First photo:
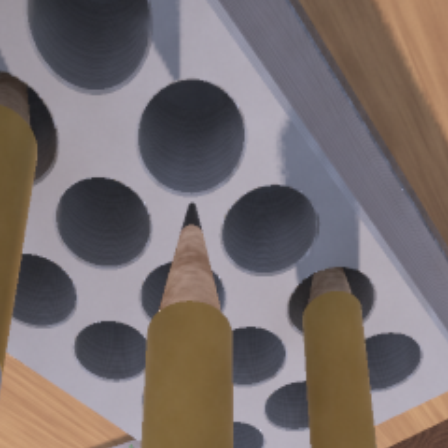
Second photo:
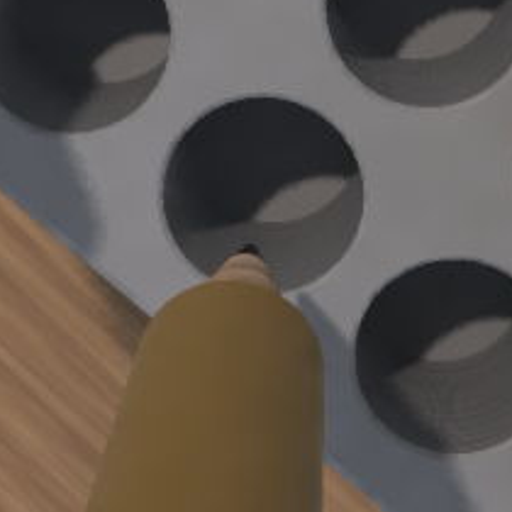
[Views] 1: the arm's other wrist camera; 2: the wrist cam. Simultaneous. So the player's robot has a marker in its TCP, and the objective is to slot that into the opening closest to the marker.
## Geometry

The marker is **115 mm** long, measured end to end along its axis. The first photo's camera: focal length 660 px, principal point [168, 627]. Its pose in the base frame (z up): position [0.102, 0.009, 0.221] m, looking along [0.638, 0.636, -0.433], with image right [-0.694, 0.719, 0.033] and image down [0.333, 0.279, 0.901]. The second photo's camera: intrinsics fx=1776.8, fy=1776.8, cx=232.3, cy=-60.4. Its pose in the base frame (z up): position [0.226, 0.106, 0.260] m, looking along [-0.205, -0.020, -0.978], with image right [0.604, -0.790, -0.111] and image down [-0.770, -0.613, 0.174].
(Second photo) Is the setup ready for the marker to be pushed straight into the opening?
Yes. It's lined up and straight, so slide it straight in.
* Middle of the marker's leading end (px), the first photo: [192, 206]
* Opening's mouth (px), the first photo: [191, 142]
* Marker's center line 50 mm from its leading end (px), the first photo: [188, 383]
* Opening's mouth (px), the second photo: [262, 197]
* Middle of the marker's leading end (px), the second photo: [249, 251]
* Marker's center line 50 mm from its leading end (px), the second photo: [221, 422]
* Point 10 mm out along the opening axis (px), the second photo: [259, 219]
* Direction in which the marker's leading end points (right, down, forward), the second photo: [0.06, -0.11, 0.99]
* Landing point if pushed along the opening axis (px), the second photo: [258, 200]
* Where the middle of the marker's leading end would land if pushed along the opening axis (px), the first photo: [193, 141]

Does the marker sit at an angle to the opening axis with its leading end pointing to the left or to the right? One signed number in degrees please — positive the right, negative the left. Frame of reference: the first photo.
0
